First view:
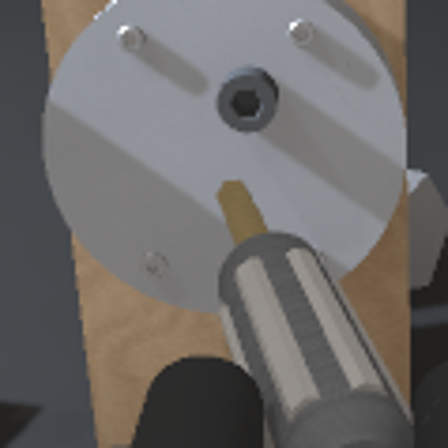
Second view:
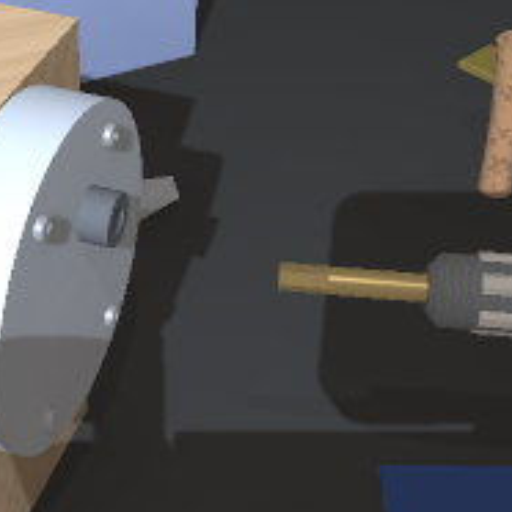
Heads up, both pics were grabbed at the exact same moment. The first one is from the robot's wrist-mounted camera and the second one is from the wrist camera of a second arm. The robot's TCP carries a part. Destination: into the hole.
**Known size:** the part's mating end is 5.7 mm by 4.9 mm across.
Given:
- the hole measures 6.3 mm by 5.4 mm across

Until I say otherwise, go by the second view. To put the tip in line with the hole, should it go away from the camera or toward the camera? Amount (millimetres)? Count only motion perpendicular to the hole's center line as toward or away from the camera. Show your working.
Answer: The second view: tip at (278, 276), hole at (118, 220)
The first view: tip at (232, 193), hole at (246, 104)
Let g be the gap along the axis, d the offset away from the second view's camera, and s the offset downward in the second view
s ≈ 3.9 mm
In the second view it looks 34.3 mm out along the axis: 0.96 g + 0.29 d = 34.3
In the first view it looks 1.8 mm across the axis (right is positive): 0.93 d - 0.36 s = 1.8
Solving: g = 34.7 mm, d = 3.4 mm
=> Toward, 3.4 mm

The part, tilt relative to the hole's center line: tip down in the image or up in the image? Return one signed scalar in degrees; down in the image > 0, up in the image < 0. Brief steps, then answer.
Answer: Tip at (278, 276)
30 mm back along its center line: (424, 288)
If it were straight, that would be at (423, 309)
The difference has a component of 21.3 px up in the image
At about 4.98 px/mm, that's 21.3 / 4.98 = 4.3 mm
Its back end leans asin(4.3 / 30) = 8° that way, so its tip points down in the image
=> 8

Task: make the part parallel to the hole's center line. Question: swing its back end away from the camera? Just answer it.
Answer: No

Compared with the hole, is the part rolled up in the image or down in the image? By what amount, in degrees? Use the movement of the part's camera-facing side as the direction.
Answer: Hard to tell from this view: somewhere between 10° up and 22° down. I'd look again from closer, or from another side.
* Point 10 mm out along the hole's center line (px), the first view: (242, 119)
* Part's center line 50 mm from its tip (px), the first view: (296, 338)
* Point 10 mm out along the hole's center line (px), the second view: (163, 230)
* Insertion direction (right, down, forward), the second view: [-0.96, -0.20, 0.21]
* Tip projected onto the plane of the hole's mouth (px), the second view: (118, 239)
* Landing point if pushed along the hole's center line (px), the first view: (248, 128)

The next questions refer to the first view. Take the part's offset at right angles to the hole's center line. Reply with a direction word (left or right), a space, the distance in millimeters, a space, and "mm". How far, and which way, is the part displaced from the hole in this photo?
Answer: right 1.7 mm

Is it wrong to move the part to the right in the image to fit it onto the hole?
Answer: Yes
